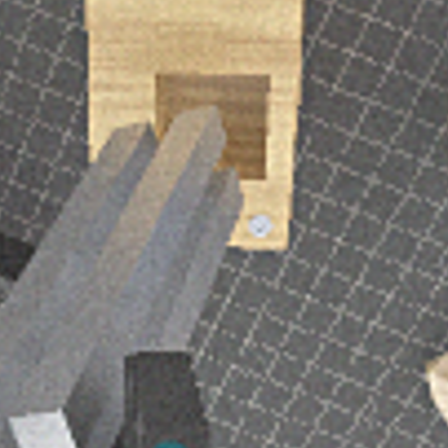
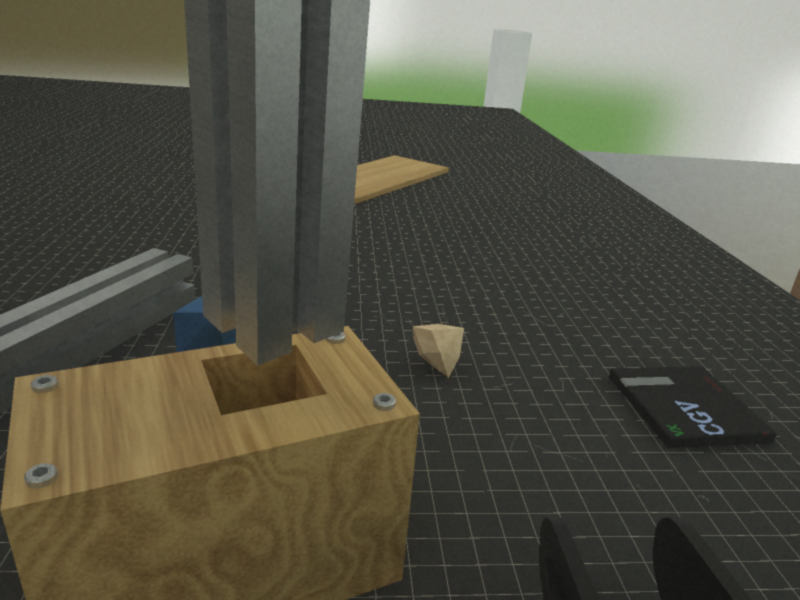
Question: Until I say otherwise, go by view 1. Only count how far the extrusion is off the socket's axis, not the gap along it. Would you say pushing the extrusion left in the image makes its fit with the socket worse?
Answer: Yes
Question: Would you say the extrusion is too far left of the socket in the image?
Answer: Yes
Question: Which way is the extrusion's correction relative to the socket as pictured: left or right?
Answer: Right
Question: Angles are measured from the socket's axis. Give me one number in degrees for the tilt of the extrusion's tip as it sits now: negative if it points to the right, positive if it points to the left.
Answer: -6°
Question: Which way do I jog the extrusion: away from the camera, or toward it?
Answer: toward
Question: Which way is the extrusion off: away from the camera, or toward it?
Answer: away
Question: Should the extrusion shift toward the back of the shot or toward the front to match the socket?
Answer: Toward the front
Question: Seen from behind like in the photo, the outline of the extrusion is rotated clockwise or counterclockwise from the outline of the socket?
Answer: counterclockwise
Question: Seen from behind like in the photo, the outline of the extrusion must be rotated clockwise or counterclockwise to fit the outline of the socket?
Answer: clockwise
